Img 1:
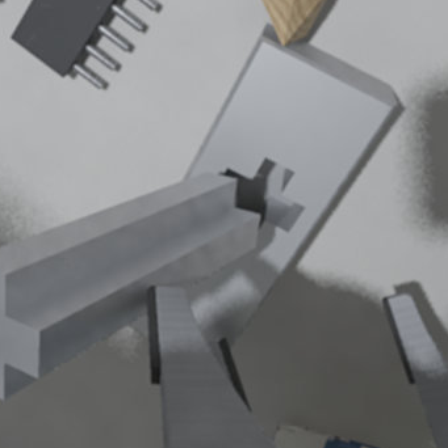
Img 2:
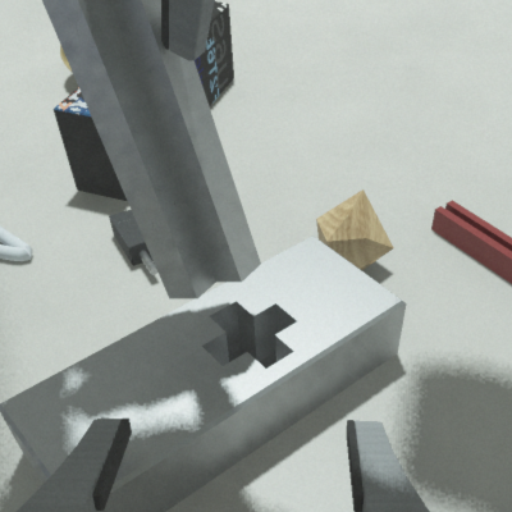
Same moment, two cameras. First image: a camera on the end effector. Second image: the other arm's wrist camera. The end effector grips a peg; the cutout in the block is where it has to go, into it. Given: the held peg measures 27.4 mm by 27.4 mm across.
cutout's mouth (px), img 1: (258, 200)
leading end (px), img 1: (216, 219)
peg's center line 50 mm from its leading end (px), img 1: (120, 265)
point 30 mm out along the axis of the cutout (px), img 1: (250, 241)
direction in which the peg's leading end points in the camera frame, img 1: [0.58, -0.26, 0.77]
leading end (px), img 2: (212, 273)
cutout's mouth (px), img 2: (250, 333)
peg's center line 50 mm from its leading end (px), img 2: (141, 85)
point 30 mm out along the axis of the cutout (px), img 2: (244, 252)
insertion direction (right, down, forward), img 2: [0.00, 0.64, 0.77]
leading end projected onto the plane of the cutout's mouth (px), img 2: (218, 320)
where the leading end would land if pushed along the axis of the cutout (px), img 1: (223, 196)
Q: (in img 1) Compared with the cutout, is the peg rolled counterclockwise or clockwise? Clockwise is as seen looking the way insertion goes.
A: counterclockwise
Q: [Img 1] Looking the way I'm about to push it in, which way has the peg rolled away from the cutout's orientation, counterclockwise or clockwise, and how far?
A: Counterclockwise, 22.5°.
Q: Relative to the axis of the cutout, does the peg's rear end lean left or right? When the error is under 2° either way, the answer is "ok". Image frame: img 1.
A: left
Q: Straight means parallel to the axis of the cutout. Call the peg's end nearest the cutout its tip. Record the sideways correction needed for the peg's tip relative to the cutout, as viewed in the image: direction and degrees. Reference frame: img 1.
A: Left, 22.1°
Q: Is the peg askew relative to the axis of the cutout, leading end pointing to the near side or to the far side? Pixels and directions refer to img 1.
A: far side
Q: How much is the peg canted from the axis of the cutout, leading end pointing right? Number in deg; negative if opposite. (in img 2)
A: 13.3
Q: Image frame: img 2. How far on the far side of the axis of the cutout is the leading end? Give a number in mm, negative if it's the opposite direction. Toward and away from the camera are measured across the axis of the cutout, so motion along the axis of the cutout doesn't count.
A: 6.5
